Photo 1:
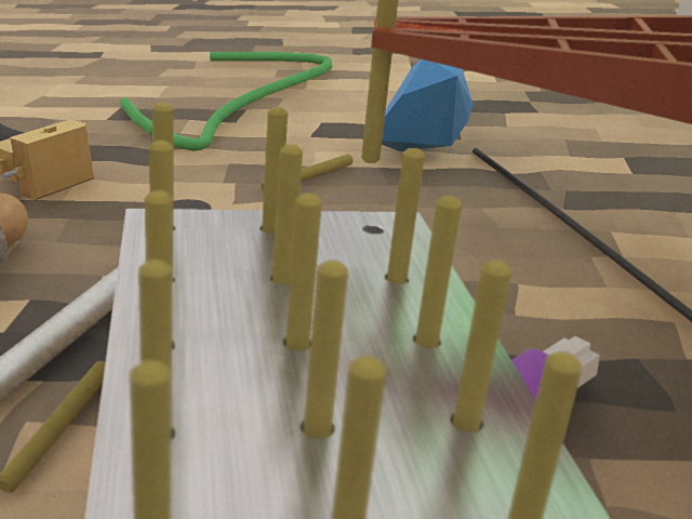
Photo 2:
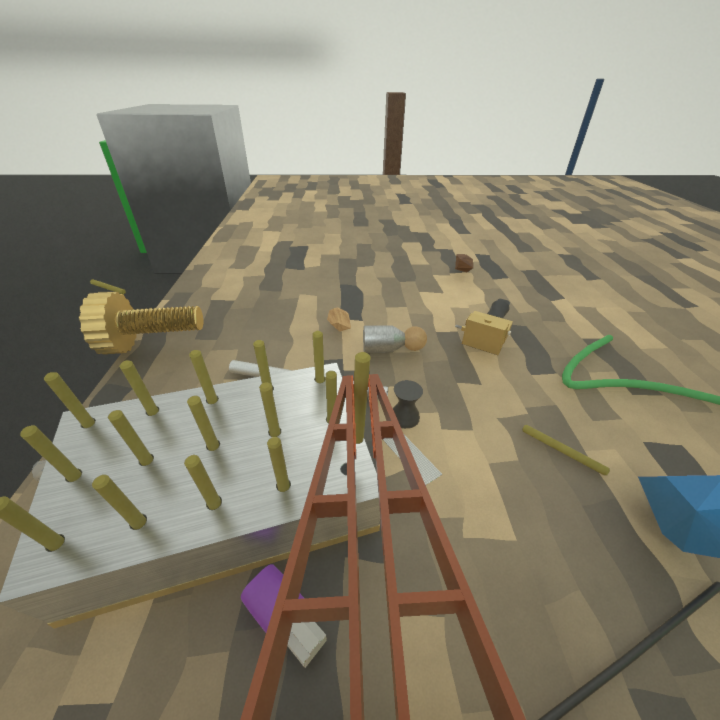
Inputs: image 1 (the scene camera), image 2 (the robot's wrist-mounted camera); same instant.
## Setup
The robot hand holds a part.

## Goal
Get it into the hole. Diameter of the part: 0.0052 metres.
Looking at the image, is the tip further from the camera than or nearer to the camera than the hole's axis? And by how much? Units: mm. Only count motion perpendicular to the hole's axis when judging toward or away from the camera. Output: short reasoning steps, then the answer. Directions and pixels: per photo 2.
Photo 2: tip at (357,440), hole at (347,468)
Photo 1: tip at (370,161), hole at (373,229)
Let g be the gap along the axis, d the offset away from photo 2's camera, and s the offset to the right in photo 2
s ≈ 4.0 mm
In photo 2 it looks 11.9 mm out along the axis: 0.49 g + 0.87 d - 0.02 s = 11.9
In photo 1 it looks 18.6 mm out along the axis: 0.91 g + 0.03 d + 0.41 s = 18.6
Solving: g = 18.5 mm, d = 3.3 mm
So: further, 3.3 mm
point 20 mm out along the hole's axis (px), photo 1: (381,162)
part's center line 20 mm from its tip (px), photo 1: (378,90)
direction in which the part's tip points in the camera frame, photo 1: [-0.09, 0.89, 0.45]
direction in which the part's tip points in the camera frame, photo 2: [-0.04, 0.72, 0.69]
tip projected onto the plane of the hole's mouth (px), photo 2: (356,462)
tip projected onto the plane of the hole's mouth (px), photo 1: (363,222)
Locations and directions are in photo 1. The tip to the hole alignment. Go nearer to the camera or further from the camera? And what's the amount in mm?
nearer, 4.2 mm
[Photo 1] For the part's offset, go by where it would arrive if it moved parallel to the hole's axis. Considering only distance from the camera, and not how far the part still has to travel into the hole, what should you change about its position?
Move it closer to the camera
